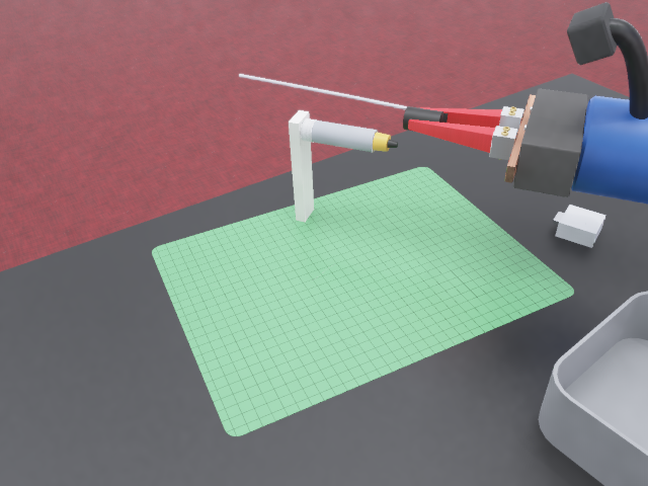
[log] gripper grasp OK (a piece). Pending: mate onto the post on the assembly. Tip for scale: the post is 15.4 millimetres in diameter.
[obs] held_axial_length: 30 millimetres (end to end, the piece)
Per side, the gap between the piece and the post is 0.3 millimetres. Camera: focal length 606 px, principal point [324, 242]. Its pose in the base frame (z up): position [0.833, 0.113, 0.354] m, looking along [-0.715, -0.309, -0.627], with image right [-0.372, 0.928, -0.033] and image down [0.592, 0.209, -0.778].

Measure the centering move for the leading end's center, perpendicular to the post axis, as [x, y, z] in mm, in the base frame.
[17.8, 0.0, -16.6]
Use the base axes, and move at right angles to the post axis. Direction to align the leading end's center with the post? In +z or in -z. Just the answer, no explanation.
-z
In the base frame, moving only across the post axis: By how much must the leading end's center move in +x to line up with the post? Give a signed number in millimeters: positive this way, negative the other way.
17.8
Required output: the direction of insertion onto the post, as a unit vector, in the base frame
[0.00, -1.00, 0.00]
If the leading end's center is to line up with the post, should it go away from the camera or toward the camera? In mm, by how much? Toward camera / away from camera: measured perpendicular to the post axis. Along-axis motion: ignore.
Unclear from this view: somewhere between 21.0 mm toward and 5.0 mm toward. A closer look or another angle would help.
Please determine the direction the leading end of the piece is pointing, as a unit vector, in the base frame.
[0.00, -1.00, 0.00]
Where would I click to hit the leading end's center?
[405, 117]
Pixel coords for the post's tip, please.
[397, 144]
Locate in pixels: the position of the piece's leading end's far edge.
[408, 118]
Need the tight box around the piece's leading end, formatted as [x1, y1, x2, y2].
[402, 106, 409, 129]
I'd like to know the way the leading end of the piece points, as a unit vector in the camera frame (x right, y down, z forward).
[-0.93, -0.21, 0.31]
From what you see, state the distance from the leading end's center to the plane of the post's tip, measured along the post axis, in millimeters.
1.5
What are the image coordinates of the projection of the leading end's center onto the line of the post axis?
[399, 145]
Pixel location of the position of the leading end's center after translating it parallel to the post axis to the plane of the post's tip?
[404, 117]
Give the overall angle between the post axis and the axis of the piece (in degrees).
0
